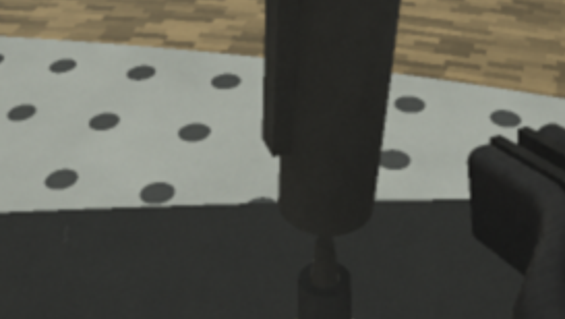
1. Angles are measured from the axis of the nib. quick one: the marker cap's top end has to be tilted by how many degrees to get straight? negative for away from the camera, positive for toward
-2°

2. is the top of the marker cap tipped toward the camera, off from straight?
yes

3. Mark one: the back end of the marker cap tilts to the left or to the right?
right

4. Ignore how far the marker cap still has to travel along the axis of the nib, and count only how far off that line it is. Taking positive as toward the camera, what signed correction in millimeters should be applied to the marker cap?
-2.2 mm
